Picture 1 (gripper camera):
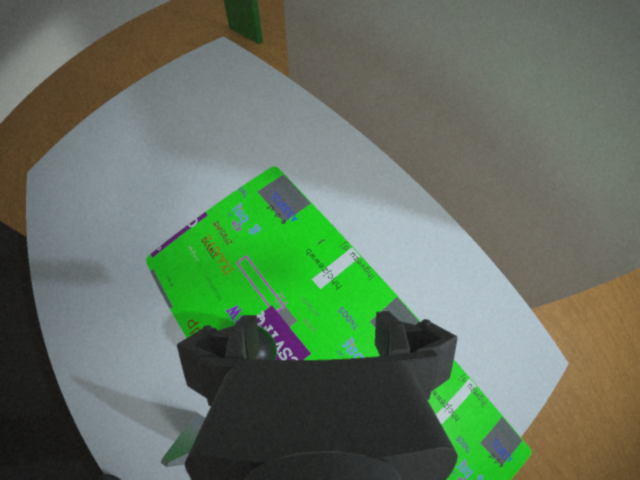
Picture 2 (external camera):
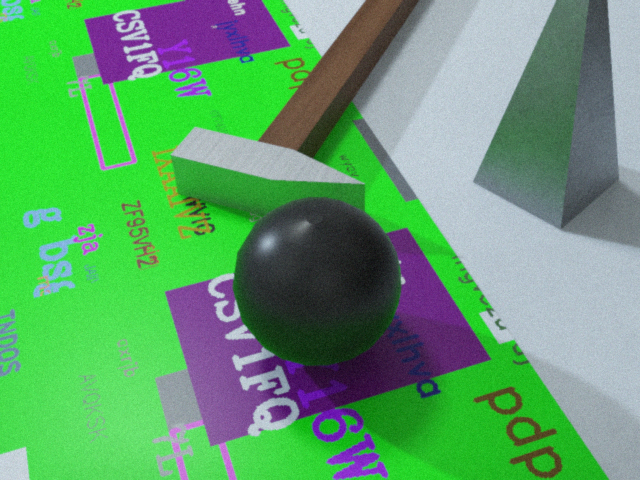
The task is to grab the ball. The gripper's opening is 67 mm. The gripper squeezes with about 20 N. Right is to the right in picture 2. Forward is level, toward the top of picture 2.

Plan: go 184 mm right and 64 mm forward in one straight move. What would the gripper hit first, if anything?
Nothing
